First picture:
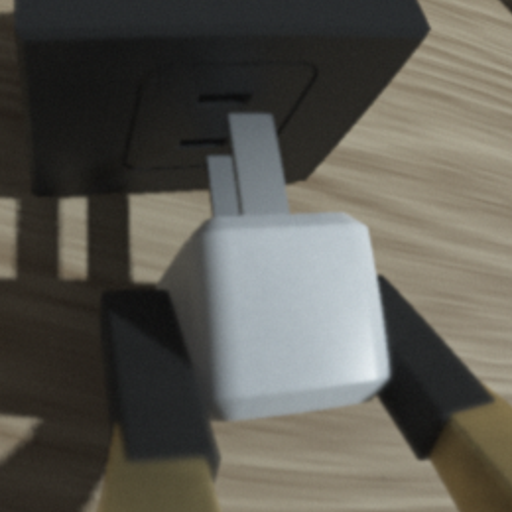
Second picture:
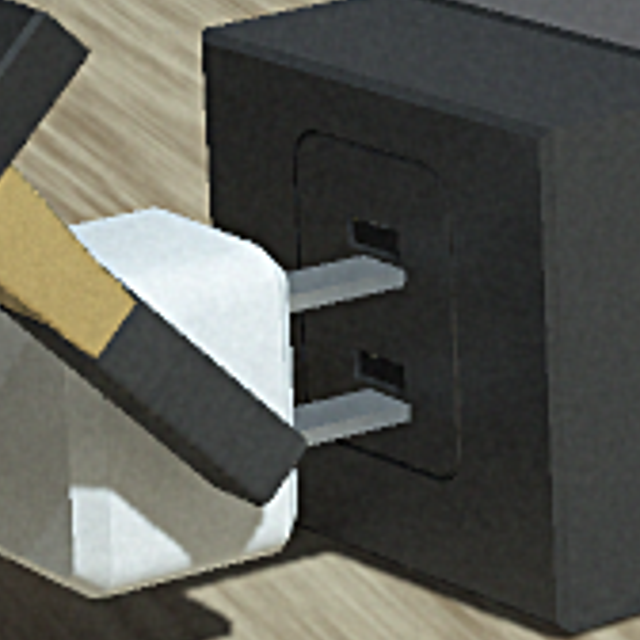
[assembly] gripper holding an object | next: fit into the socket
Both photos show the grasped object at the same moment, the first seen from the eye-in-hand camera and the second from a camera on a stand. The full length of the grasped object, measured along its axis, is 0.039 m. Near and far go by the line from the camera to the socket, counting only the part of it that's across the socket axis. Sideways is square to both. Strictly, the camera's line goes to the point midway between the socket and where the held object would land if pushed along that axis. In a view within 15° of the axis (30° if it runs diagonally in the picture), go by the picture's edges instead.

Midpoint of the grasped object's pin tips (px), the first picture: (236, 136)
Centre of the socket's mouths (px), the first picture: (212, 123)
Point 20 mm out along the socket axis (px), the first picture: (236, 258)
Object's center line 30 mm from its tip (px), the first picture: (261, 344)
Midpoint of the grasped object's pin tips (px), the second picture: (390, 337)
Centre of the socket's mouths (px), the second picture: (376, 304)
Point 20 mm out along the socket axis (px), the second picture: (195, 352)
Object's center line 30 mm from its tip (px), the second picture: (105, 404)
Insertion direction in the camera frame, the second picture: [0.74, -0.18, 0.65]
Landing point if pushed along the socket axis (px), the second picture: (402, 333)
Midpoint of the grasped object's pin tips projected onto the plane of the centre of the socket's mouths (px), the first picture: (234, 128)

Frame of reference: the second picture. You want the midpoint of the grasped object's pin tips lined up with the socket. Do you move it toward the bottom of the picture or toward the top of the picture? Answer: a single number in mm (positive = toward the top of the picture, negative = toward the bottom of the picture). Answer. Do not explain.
+3.2

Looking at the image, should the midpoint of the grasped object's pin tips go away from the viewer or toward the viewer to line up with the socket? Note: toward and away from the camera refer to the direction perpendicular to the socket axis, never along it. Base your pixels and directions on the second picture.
Away

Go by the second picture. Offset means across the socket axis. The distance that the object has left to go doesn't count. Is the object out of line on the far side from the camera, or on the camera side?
On the camera side, 2.9 mm.

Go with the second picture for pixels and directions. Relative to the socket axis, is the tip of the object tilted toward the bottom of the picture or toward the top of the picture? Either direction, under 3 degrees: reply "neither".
neither

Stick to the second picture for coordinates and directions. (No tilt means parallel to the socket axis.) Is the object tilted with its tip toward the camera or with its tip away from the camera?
It's tilted 3° with its tip toward the camera.

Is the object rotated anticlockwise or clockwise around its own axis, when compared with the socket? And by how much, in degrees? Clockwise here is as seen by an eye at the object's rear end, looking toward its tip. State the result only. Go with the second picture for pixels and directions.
0 degrees
